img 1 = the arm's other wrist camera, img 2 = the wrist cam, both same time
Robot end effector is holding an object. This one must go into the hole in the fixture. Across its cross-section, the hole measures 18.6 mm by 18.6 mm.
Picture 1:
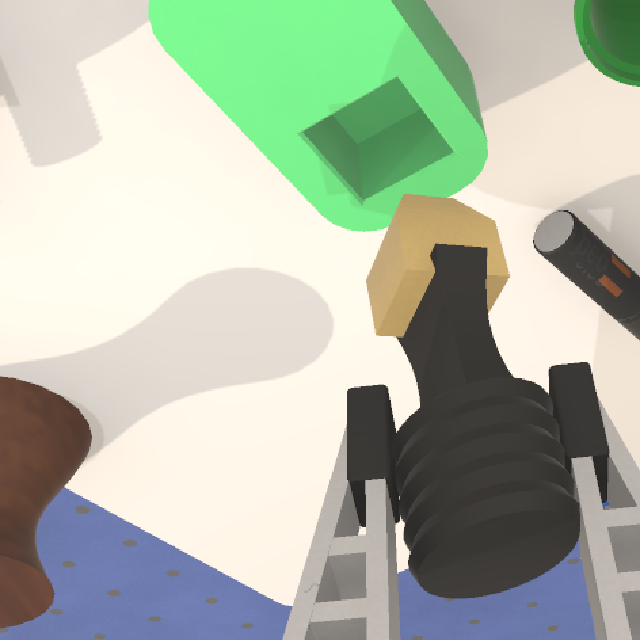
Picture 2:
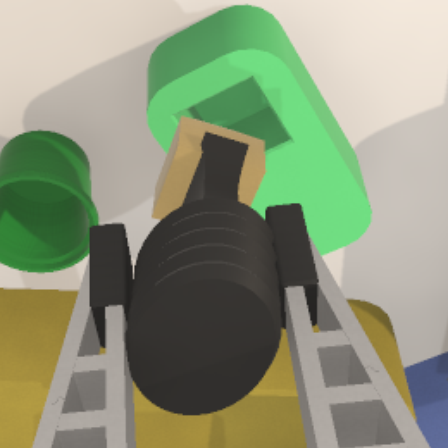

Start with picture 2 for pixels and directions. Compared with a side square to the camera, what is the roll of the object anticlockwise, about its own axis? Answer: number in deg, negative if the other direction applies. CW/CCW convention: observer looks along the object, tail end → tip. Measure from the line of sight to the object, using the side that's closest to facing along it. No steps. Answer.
-17

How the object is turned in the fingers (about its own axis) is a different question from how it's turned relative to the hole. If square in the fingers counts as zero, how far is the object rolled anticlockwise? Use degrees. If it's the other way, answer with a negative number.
-24

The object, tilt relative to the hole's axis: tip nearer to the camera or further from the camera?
Further

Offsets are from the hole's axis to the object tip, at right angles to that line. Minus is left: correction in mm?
5 mm

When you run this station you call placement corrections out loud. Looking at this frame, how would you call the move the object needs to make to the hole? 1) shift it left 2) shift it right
2

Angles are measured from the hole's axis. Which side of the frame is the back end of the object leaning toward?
Left

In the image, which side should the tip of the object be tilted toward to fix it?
Left

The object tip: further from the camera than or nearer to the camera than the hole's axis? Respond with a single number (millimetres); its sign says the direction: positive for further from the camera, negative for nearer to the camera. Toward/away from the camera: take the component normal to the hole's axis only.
-6

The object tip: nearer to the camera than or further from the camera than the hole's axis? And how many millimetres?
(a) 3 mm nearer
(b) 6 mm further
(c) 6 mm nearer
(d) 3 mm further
c

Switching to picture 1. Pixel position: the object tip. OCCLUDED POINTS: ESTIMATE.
(420, 213)

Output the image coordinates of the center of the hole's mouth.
(379, 144)

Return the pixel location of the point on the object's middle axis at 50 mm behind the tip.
(480, 482)

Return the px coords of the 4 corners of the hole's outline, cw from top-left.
(302, 134), (397, 79), (454, 154), (363, 202)

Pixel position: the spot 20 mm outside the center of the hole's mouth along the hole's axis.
(390, 226)

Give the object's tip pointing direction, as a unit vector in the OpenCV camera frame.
[-0.16, -0.83, 0.54]

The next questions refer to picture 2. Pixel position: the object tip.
(209, 143)

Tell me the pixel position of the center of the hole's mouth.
(232, 129)

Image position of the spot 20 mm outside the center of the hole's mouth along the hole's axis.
(238, 187)

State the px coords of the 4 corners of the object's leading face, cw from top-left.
(196, 119), (236, 131), (222, 166), (182, 154)

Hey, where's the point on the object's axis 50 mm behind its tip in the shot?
(203, 301)

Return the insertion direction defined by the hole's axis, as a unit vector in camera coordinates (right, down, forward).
[0.02, -0.64, 0.77]

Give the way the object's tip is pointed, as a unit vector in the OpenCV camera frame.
[0.08, -0.56, 0.83]

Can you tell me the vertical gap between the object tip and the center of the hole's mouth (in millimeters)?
12 mm

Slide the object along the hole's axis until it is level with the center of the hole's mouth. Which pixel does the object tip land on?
(207, 109)

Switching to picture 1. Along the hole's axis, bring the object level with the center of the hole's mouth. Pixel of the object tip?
(413, 165)

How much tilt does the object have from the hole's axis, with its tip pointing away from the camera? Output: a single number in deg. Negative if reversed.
-6

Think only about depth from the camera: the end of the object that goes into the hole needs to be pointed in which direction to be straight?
Away from the camera

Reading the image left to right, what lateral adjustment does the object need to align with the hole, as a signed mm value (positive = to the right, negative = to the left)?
-5 mm

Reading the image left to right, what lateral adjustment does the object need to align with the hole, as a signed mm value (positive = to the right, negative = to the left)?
-5 mm

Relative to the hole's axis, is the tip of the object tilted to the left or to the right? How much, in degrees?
Left, 3°

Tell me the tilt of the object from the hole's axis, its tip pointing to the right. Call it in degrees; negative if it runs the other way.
-3
